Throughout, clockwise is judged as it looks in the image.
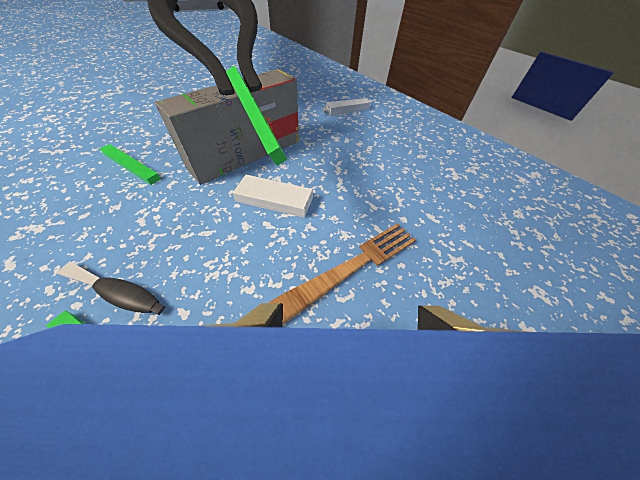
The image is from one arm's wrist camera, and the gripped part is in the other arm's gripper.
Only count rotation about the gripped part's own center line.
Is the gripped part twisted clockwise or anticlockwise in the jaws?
Anticlockwise
